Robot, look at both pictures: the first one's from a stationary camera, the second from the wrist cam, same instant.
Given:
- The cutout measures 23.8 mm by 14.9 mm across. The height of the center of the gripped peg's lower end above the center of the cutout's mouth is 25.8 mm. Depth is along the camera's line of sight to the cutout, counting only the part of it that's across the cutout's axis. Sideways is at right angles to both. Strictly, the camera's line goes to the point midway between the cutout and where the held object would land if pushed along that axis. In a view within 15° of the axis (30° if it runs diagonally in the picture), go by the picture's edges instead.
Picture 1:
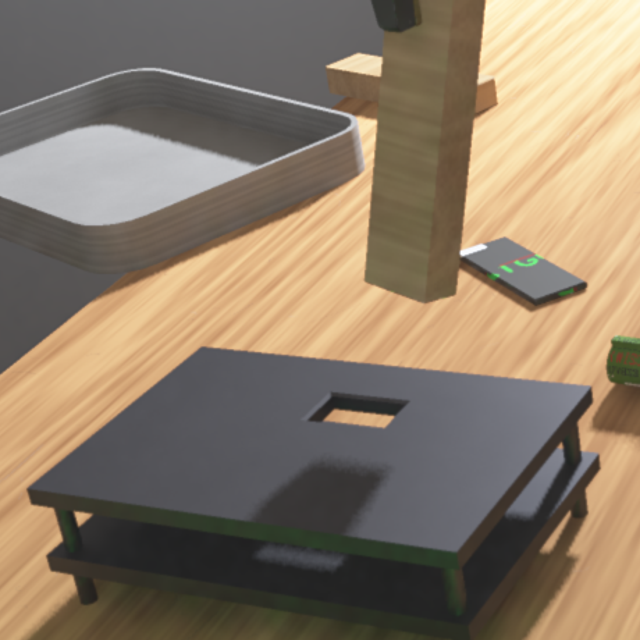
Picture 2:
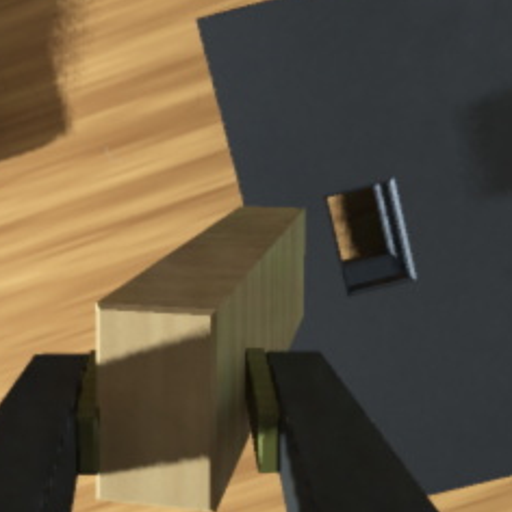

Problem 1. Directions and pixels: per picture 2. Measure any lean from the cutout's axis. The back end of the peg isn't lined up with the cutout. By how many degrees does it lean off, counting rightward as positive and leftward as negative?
-8°
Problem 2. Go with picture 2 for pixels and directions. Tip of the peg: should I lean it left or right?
Left.
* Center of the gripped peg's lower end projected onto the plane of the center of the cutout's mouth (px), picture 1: [423, 372]
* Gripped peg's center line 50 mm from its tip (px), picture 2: [228, 315]
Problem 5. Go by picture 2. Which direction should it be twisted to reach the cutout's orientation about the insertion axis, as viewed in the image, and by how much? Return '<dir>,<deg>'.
counterclockwise,14
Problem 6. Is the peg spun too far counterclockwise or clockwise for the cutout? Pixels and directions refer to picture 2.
Clockwise
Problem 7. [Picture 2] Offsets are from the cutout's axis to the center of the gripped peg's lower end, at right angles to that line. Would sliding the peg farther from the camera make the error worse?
No
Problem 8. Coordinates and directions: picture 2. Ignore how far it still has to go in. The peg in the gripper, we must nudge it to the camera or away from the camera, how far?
Away from the camera, 15 mm.
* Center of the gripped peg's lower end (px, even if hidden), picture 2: [271, 260]
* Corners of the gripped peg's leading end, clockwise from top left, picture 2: [243, 208], [302, 210], [300, 311], [242, 308]
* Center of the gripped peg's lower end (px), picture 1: [409, 289]
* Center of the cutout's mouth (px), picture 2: [370, 238]
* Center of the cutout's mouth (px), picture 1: [355, 410]
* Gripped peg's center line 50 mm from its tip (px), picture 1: [426, 110]
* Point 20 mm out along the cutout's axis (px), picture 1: [343, 345]
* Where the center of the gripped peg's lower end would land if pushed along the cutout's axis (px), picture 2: [260, 229]
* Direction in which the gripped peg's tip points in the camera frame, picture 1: [-0.11, 0.92, 0.36]
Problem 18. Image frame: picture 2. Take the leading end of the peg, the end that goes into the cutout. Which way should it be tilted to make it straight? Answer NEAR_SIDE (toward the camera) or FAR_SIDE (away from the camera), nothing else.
NEAR_SIDE
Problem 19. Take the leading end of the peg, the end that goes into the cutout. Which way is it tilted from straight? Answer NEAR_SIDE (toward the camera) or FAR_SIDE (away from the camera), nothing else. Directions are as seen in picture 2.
FAR_SIDE
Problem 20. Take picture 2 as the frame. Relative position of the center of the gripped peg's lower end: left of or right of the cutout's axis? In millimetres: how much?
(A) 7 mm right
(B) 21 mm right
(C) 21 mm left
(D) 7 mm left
C
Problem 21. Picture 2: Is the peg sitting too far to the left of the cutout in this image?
Yes
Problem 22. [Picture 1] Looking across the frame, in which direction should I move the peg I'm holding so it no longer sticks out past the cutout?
To the left.
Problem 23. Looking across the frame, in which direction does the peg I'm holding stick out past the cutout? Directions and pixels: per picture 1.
To the right.
